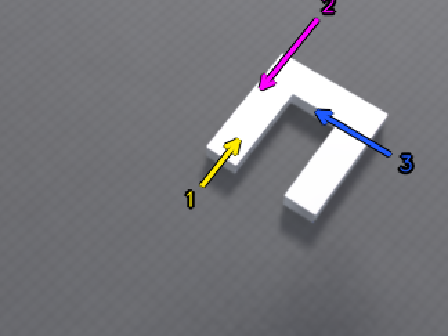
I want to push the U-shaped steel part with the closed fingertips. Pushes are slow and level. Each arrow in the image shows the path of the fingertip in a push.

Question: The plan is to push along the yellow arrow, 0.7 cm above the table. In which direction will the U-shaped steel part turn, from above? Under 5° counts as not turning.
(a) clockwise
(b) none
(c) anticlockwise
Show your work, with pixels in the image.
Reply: The push goes from [202, 185] to [237, 141].
In the image, it goes mostly up.
The center of mass is at [301, 129].
The push's line passes left of the center of mass.
Pushing up, left of the center of mass, turns it clockwise.
Answer: a
